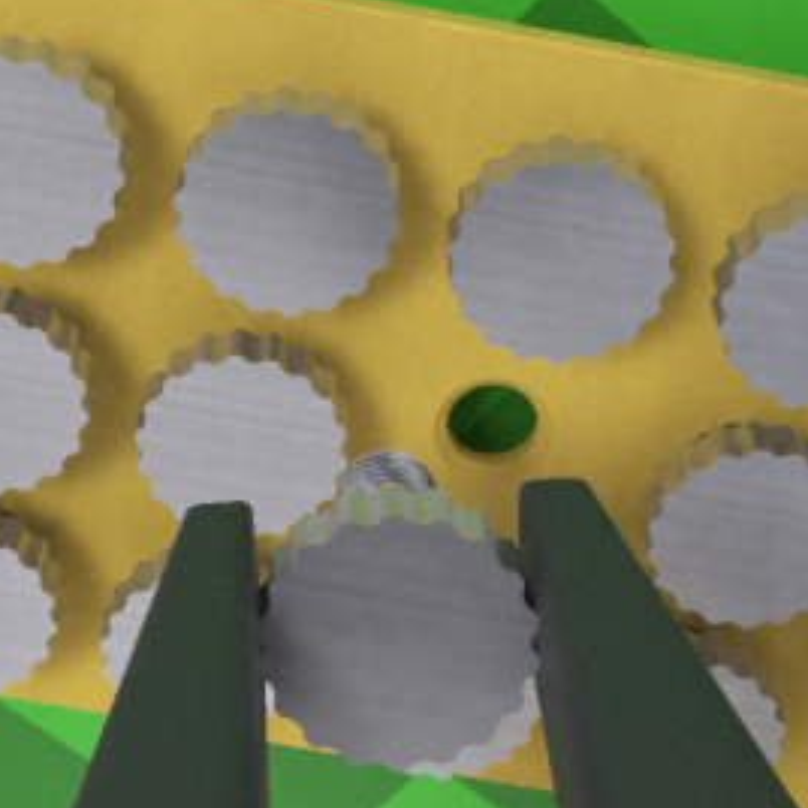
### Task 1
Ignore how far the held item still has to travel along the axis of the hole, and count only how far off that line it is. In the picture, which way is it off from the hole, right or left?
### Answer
left

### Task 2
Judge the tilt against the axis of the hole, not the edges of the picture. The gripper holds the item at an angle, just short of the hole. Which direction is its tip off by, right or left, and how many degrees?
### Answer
Left, 2 degrees

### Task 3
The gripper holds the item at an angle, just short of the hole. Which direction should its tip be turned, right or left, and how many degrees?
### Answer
Right, 2 degrees

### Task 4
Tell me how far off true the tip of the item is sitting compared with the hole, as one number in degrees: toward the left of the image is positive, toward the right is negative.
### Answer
2°

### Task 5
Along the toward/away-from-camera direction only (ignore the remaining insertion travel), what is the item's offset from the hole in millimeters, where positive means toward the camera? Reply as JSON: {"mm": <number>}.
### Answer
{"mm": 13.6}

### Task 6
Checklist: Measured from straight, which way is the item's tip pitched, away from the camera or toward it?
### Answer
The tip is pitched 9° away from the camera.
